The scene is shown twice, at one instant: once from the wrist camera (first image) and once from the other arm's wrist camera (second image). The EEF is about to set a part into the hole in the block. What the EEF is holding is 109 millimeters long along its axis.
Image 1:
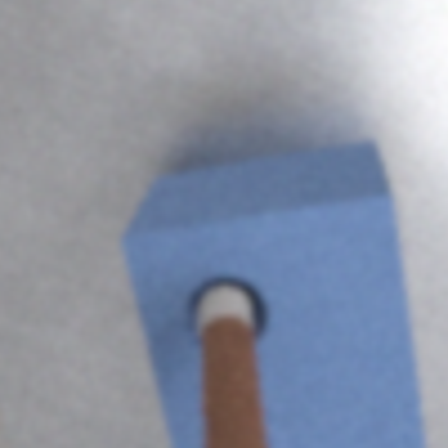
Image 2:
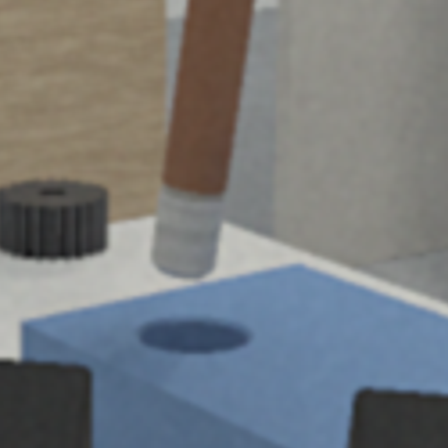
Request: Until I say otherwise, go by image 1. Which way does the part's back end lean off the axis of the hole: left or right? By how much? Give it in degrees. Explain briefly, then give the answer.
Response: Leading end at (224, 307)
30 mm back along its center line: (232, 404)
If it were straight, that would be at (207, 389)
The difference has a component of 27.3 px right
At about 7.47 px/mm, that's 27.3 / 7.47 = 3.7 mm
Its back end leans asin(3.7 / 30) = 7° that way, so its leading end points left
Final answer: 7° right
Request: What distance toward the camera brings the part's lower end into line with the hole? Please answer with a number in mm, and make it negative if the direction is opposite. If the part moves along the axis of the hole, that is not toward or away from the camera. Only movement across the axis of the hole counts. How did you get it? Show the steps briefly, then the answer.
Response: Image 1: leading end at (224, 307), hole at (226, 315)
Image 2: leading end at (181, 271), hole at (194, 334)
Let g be the gap along the axis, d the offset away from image 1's camera, and s the offset to the right in image 1
s ≈ -0.5 mm
In image 1 it looks -1.3 mm out along the axis: 0.38 g + 0.93 d = -1.3
In image 2 it looks 7.5 mm out along the axis: 0.95 g - 0.3 d + 0.08 s = 7.5
Solving: g = 6.6 mm, d = -4.1 mm
Final answer: -4.1
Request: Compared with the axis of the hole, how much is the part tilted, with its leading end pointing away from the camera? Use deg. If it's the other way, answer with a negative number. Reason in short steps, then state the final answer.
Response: Leading end at (224, 307)
30 mm back along its center line: (232, 404)
If it were straight, that would be at (207, 389)
The difference has a component of 10.7 px away from the camera
At about 6.67 px/mm, that's 10.7 / 6.67 = 1.6 mm
Its back end leans asin(1.6 / 30) = 3° that way, so its leading end points toward the camera
Final answer: -3
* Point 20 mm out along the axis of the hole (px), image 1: (216, 365)
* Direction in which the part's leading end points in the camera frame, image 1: [-0.01, -0.52, 0.85]
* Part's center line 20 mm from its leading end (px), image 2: (204, 111)
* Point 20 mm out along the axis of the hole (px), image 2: (195, 171)
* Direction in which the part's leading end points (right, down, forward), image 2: [-0.13, 0.97, 0.20]
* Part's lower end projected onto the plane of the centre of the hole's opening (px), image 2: (181, 324)
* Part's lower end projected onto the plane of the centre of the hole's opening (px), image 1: (227, 292)
